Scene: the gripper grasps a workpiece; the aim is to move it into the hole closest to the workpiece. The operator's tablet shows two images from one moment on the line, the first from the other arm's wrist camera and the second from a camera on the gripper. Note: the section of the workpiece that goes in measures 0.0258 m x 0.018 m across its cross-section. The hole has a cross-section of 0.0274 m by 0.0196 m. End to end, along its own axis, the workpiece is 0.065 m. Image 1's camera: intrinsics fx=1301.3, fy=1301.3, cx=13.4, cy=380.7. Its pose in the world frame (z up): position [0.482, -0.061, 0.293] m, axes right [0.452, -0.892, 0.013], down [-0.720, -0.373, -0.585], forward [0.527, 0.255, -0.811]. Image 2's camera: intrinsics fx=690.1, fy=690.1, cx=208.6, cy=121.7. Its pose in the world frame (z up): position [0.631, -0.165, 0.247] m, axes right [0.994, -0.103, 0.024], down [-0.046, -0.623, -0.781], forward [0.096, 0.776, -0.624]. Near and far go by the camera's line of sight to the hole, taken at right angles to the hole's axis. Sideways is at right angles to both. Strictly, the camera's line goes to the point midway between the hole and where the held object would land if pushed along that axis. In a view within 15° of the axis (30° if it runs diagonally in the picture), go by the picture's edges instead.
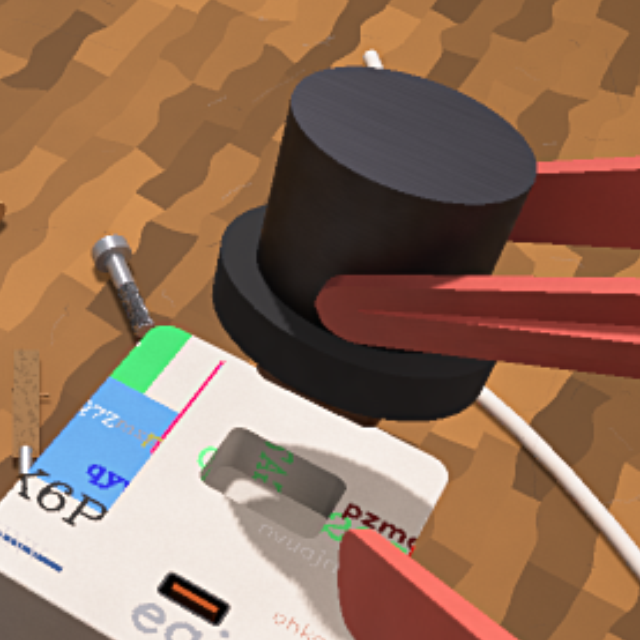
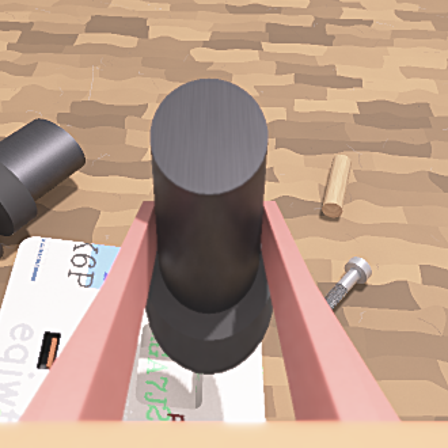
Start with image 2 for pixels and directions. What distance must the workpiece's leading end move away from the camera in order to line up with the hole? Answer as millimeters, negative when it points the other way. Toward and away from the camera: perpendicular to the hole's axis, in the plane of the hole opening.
1
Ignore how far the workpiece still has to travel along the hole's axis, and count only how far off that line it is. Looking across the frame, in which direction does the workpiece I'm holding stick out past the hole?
To the right.
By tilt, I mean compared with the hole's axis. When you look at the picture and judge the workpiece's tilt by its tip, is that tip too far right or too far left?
The tip is too far right.
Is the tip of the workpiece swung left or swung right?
It's swung right.
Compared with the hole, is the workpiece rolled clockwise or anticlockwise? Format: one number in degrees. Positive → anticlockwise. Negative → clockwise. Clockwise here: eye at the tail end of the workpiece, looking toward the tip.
1
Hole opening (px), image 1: [273, 481]
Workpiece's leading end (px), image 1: [331, 372]
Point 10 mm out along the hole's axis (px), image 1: [284, 450]
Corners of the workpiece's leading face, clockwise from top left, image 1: [293, 317], [406, 369], [370, 431], [255, 375]
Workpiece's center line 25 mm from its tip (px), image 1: [357, 292]
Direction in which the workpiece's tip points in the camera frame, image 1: [0.01, 0.57, 0.82]
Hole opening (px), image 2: [171, 363]
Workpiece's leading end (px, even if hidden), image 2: [209, 314]
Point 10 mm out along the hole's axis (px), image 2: [175, 345]
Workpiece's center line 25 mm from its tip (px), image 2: [209, 253]
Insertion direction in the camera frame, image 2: [-0.18, 0.77, 0.62]
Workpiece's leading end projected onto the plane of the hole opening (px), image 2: [192, 371]
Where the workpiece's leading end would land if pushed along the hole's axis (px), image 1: [293, 466]
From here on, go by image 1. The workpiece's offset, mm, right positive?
3 mm
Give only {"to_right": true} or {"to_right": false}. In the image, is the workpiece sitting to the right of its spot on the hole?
{"to_right": true}
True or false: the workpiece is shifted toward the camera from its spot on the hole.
False
